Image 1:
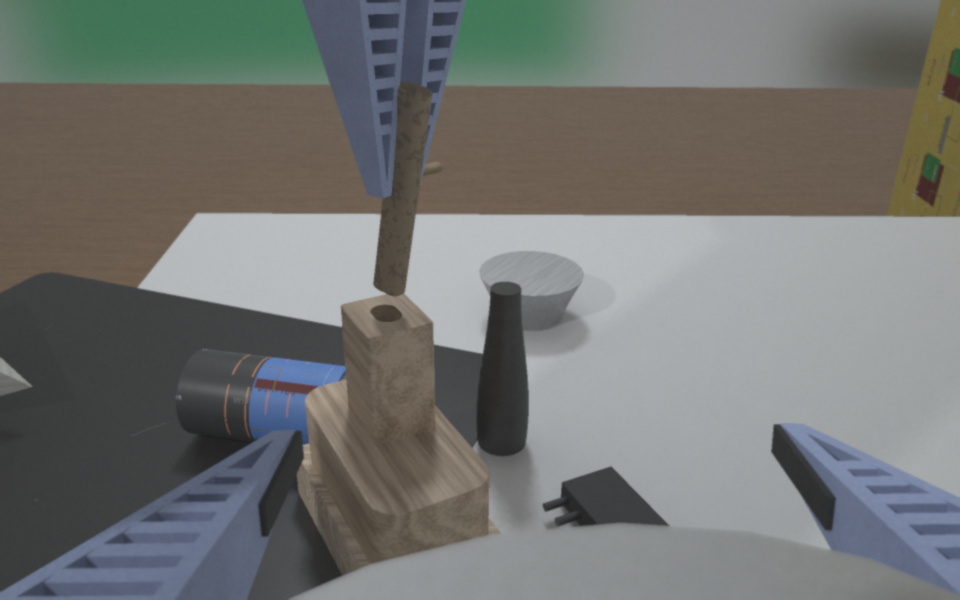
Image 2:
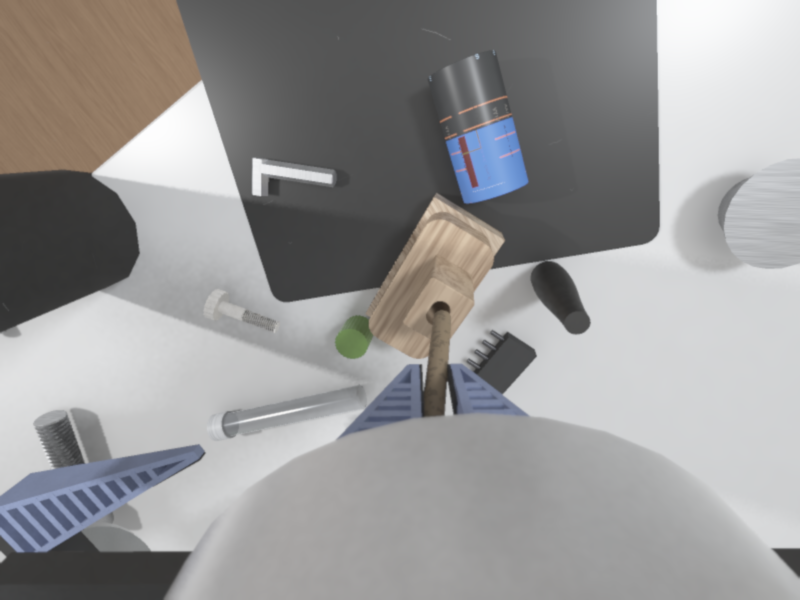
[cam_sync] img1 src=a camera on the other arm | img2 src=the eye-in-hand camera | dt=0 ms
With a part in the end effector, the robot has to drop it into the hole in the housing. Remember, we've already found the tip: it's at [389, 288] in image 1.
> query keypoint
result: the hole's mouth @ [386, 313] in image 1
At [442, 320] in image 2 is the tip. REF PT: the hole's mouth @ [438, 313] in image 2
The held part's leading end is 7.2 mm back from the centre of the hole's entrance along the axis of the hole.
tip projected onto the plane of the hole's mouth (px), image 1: [390, 310]

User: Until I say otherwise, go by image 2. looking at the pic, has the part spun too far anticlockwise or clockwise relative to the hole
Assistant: anticlockwise

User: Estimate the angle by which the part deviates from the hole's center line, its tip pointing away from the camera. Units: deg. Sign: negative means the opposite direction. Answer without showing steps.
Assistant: -11

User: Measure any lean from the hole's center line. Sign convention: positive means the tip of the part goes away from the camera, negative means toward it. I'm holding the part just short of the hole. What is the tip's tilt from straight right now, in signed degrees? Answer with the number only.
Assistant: -11
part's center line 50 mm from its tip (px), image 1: [408, 130]
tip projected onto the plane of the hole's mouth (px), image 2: [443, 313]
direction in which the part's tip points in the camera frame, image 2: [0.13, -0.51, 0.85]
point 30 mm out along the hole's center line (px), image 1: [381, 218]
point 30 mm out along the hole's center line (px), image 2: [433, 346]
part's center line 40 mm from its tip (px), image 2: [435, 392]

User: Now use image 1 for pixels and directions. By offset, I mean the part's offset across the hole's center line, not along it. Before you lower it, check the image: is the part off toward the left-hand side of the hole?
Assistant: No

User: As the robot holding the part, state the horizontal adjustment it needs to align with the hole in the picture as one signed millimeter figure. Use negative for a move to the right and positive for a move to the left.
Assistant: +1 mm
